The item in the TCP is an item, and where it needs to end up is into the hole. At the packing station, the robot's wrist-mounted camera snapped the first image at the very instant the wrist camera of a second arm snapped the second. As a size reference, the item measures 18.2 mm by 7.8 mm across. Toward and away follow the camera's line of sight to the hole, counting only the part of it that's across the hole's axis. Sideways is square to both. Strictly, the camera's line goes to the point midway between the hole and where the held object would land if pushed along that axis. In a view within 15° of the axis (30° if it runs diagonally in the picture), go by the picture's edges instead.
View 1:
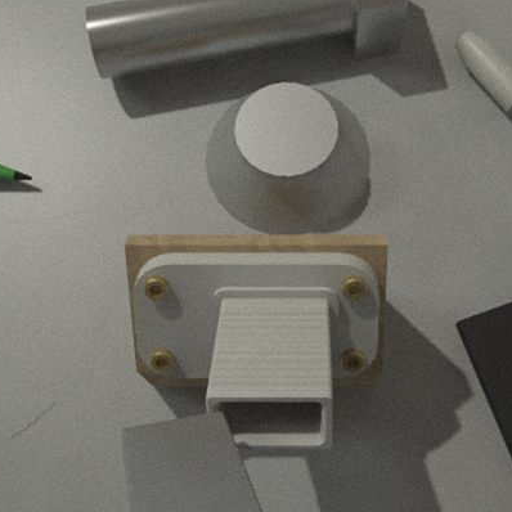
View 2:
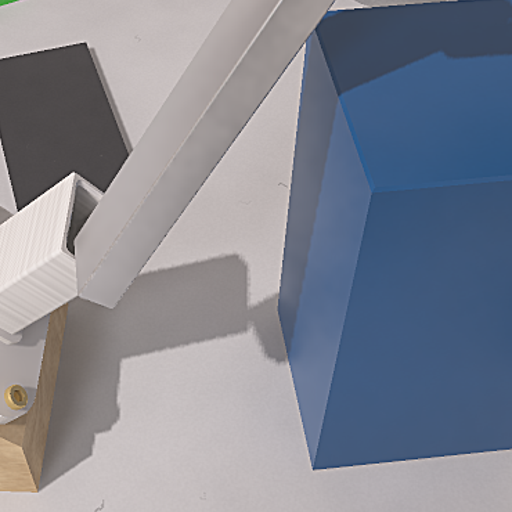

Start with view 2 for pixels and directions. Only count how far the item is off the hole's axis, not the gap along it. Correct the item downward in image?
No

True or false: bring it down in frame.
False

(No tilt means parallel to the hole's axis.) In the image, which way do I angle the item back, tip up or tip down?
Tip up

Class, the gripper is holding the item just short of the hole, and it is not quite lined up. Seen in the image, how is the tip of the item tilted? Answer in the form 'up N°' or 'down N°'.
down 20°

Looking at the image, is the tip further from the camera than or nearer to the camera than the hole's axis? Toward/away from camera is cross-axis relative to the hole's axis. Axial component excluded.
nearer
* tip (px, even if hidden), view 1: (174, 437)
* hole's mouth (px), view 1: (269, 423)
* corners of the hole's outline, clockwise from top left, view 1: (217, 405), (321, 405), (321, 442), (219, 442)
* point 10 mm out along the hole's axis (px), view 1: (267, 464)
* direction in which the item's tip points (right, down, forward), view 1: [-0.28, -0.15, 0.95]
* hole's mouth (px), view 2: (89, 224)
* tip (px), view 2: (91, 275)
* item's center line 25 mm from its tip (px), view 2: (157, 179)
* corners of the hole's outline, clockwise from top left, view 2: (79, 181), (109, 202), (99, 268), (68, 248)
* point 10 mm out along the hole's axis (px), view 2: (121, 203)
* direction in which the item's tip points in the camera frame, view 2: [-0.53, 0.71, 0.46]
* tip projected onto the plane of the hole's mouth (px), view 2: (76, 284)
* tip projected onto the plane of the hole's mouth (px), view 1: (177, 420)
